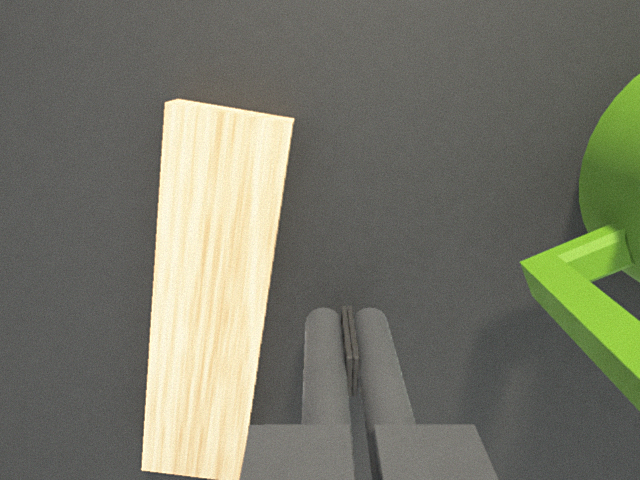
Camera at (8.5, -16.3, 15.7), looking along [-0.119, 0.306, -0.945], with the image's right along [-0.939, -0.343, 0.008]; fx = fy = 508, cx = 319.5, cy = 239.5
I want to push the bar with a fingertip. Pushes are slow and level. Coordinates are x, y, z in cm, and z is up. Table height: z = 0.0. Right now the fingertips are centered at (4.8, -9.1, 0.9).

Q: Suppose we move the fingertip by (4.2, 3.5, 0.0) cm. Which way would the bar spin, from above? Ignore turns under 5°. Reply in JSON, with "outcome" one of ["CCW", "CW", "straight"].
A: {"outcome": "CW"}

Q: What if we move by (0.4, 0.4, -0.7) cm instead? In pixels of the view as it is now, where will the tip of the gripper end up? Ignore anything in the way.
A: (328, 319)
